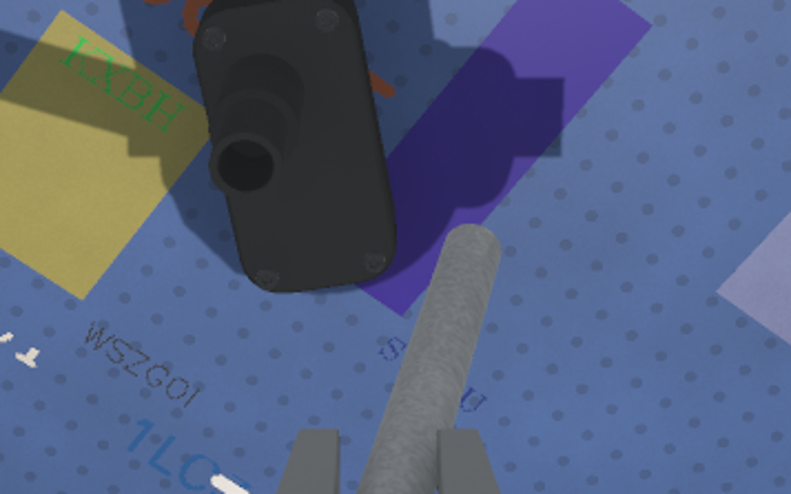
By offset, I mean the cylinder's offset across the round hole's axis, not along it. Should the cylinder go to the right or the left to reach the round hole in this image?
The left
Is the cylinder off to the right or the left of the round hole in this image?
The right
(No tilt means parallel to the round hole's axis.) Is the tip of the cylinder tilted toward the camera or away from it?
toward
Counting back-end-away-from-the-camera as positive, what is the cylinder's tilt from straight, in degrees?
4.4 degrees
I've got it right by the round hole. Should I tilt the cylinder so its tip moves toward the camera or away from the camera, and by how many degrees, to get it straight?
Tip away from the camera, 4.4°
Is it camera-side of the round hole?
Yes.
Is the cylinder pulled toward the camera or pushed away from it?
pulled
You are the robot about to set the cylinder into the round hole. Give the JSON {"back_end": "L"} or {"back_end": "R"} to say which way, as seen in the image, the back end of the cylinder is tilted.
{"back_end": "L"}
